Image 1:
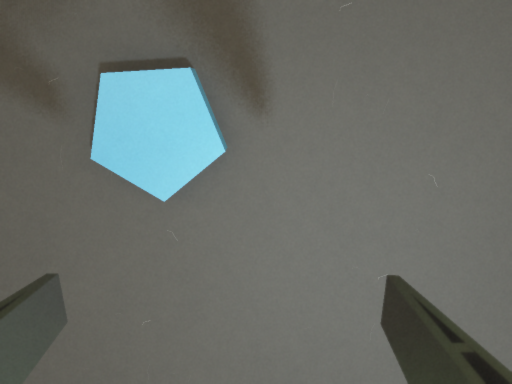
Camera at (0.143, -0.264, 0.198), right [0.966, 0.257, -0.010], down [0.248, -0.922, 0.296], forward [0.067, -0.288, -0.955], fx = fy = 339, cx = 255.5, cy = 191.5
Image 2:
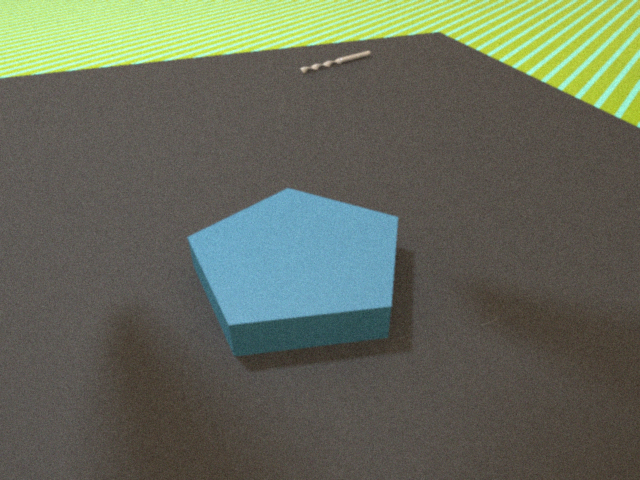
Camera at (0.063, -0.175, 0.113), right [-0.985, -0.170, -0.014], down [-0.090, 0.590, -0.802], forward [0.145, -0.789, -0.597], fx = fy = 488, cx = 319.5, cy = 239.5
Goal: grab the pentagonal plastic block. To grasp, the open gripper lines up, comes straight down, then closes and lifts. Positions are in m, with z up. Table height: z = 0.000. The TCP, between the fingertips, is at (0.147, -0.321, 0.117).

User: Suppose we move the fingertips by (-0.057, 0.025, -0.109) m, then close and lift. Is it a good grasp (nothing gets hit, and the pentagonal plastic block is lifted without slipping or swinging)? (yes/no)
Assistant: yes
